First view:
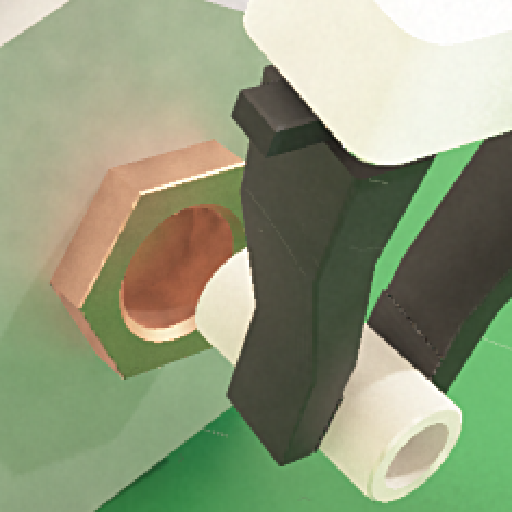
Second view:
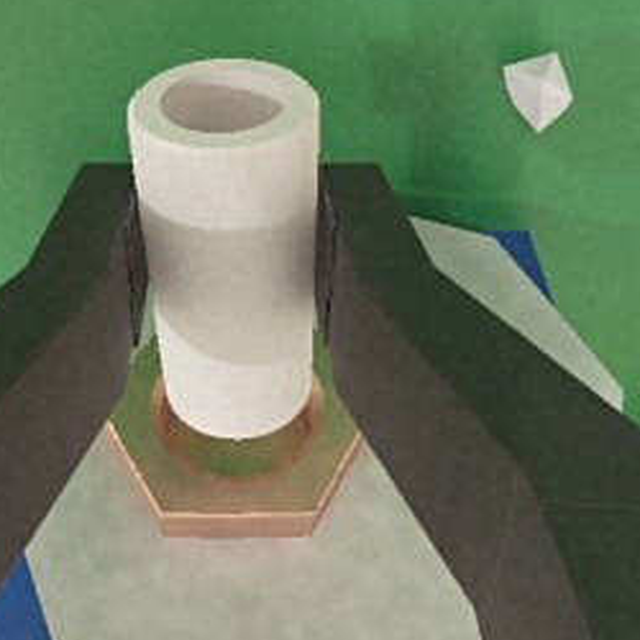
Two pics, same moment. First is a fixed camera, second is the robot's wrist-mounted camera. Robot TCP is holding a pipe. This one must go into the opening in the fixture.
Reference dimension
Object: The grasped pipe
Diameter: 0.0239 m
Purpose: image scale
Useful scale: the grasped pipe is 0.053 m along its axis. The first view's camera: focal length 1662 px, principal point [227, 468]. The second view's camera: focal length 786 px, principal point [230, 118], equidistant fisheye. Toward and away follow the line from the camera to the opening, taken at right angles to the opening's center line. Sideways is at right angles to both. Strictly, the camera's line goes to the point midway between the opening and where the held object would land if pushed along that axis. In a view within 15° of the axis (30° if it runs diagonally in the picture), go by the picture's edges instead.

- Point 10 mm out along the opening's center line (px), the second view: [237, 376]
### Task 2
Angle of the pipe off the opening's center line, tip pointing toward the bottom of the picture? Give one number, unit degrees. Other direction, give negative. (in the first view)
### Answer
-3.8
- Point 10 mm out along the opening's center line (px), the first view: [212, 297]
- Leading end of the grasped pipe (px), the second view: [238, 380]
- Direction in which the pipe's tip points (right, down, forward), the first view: [-0.61, -0.63, 0.47]
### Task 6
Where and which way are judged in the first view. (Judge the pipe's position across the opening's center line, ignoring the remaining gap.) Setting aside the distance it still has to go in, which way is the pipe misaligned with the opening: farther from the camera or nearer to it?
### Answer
Nearer
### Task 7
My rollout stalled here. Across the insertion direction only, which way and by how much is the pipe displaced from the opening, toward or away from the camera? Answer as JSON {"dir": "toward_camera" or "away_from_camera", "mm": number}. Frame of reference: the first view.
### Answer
{"dir": "toward_camera", "mm": 5.0}
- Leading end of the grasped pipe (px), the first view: [242, 291]
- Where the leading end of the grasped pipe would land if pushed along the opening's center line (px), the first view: [186, 246]
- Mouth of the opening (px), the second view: [237, 404]
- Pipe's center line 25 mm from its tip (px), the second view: [232, 270]
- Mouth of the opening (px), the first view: [184, 274]
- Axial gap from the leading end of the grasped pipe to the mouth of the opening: 19.2 mm
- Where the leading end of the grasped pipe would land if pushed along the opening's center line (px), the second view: [238, 435]
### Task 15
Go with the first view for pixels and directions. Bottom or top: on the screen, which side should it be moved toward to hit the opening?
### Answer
bottom
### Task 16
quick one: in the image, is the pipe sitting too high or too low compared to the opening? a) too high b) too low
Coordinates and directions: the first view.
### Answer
a
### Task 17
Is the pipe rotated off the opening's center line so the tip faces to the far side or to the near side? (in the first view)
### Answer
Near side
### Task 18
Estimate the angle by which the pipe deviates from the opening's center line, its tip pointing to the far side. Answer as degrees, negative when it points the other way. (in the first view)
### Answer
-6.4
